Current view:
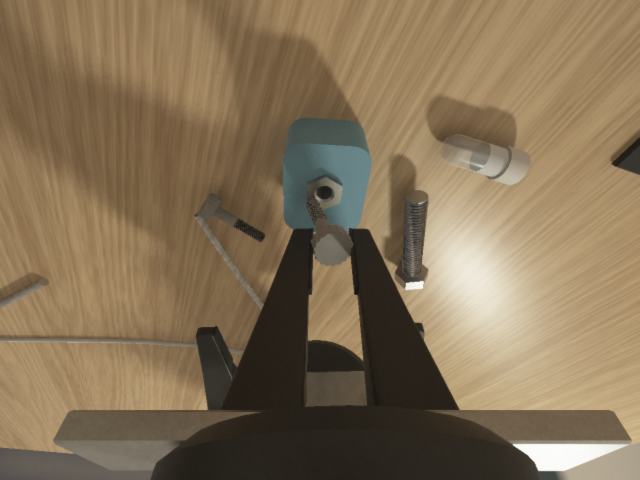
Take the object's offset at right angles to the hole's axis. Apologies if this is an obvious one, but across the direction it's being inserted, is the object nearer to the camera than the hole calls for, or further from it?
further
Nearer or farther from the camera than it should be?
farther
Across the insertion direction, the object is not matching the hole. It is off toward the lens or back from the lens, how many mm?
Back from the lens, 5 mm.
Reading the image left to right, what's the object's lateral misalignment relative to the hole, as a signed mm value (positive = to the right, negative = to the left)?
-5 mm
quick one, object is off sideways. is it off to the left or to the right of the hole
to the left
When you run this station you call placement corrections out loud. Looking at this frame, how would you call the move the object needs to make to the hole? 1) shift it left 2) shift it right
2
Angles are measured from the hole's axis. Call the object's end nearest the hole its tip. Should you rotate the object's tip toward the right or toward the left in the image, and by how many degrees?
Toward the right, 13°
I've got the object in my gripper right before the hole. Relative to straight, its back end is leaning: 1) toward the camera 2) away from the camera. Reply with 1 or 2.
1
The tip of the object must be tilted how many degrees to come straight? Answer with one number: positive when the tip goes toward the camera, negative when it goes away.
+11°
